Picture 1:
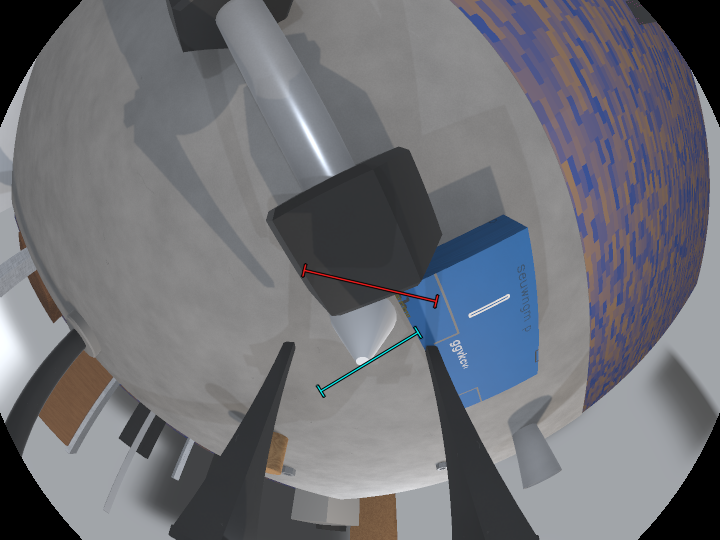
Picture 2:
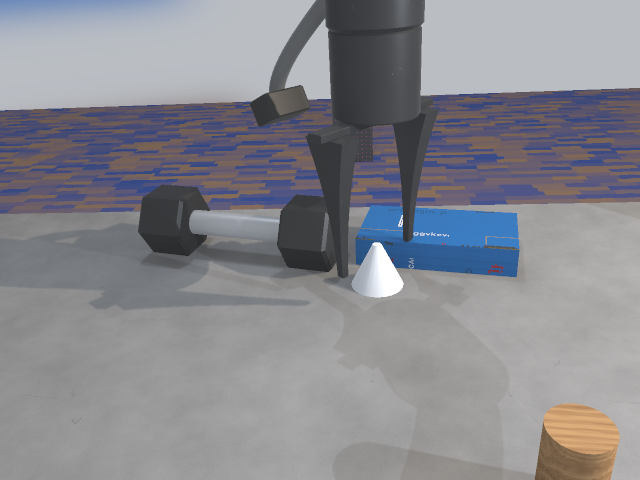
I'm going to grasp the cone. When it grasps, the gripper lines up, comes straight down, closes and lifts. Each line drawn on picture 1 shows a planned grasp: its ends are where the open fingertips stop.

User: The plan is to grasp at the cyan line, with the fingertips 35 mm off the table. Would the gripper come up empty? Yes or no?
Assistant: Yes
